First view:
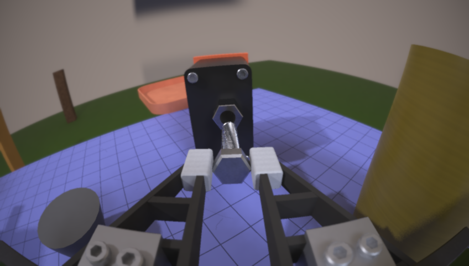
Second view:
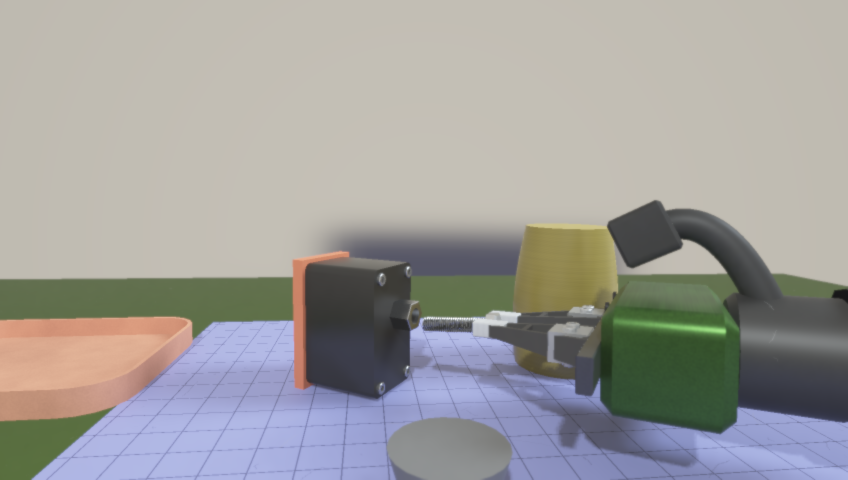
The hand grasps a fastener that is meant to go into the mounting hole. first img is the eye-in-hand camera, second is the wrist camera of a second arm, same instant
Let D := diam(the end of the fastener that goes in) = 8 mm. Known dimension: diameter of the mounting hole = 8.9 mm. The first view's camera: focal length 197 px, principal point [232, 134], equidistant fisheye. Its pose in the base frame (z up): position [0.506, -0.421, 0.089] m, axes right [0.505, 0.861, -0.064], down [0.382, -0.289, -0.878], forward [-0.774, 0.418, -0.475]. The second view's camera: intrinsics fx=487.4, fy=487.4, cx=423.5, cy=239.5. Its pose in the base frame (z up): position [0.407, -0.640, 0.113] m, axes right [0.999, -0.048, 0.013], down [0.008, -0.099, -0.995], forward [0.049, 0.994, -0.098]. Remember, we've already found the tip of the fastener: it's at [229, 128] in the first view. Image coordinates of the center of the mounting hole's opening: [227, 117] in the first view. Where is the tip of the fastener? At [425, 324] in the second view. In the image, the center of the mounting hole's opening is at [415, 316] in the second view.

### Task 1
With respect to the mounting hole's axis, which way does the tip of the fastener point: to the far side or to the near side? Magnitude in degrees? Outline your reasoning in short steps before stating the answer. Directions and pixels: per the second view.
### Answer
If it were straight, the fastener would be seen about 64° from end-on
It's seen about 64° from end-on
Its tail end leans 64 - 64 = 0°
Final answer: 0 degrees
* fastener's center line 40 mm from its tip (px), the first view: [231, 167]
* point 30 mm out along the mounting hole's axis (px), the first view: [226, 146]
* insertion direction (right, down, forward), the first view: [-0.01, -0.48, 0.88]
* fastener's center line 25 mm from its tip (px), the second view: [467, 325]
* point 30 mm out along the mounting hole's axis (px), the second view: [465, 323]
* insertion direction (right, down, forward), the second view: [-0.89, -0.06, 0.45]
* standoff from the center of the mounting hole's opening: 5.8 mm
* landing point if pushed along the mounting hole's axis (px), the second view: [415, 322]
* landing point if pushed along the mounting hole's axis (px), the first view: [229, 124]
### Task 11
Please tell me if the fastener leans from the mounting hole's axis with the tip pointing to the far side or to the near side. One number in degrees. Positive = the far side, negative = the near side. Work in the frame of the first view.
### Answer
+6
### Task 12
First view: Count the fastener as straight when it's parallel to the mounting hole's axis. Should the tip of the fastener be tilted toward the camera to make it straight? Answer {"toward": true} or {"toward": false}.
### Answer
{"toward": true}
